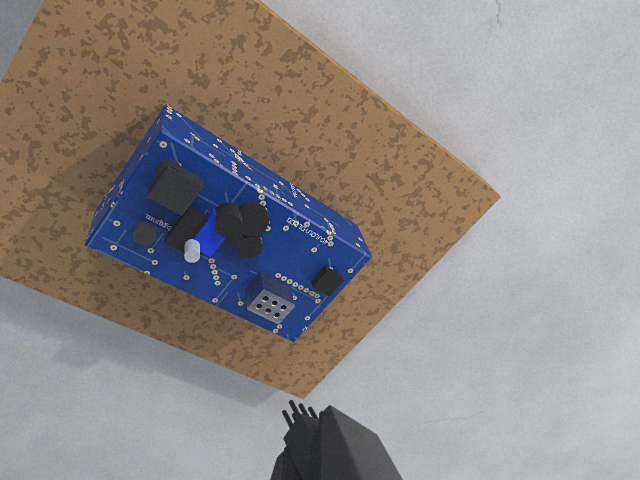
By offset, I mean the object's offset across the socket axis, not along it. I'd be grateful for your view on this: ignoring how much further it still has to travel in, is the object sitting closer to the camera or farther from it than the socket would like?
farther
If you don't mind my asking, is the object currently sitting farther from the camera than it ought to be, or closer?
farther
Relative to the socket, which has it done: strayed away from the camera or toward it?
away
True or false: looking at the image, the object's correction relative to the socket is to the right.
False
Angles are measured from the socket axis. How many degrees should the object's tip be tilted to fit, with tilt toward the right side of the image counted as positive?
12.7°
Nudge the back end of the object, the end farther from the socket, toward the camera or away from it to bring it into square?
Away from it
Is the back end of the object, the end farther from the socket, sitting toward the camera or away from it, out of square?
Toward the camera
